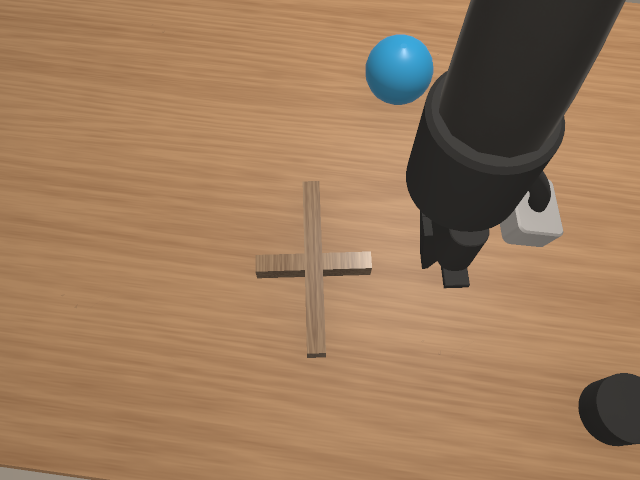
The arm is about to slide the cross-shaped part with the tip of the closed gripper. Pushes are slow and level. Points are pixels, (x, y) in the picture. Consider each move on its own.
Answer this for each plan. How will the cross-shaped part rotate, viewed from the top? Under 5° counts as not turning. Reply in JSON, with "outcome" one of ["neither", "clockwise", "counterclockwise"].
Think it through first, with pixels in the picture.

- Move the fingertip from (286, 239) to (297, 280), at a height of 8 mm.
Center of mass: (313, 265)
Looking along the push, its line passes 17 mm right of the center of mass.
Pushing on the right turns it counterclockwise.
Answer: {"outcome": "counterclockwise"}

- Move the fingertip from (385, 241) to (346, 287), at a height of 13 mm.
Center of mass: (313, 265)
Looking along the push, its line passes 36 mm left of the center of mass.
Pushing on the left turns it clockwise.
Answer: {"outcome": "clockwise"}

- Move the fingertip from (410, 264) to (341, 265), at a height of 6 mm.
Center of mass: (313, 265)
Looking along the push, its line passes 1 mm right of the center of mass.
That leaves almost no lever to turn it.
Answer: {"outcome": "neither"}

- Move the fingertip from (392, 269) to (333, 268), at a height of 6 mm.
Center of mass: (313, 265)
Looking along the push, its line passes 2 mm left of the center of mass.
That leaves almost no lever to turn it.
Answer: {"outcome": "neither"}

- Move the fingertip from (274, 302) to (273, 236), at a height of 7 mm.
Center of mass: (313, 265)
Looking along the push, its line passes 35 mm left of the center of mass.
Pushing on the left turns it clockwise.
Answer: {"outcome": "clockwise"}

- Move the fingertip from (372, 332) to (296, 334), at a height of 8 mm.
Center of mass: (313, 265)
Looking along the push, its line passes 62 mm left of the center of mass.
Pushing on the left turns it clockwise.
Answer: {"outcome": "clockwise"}
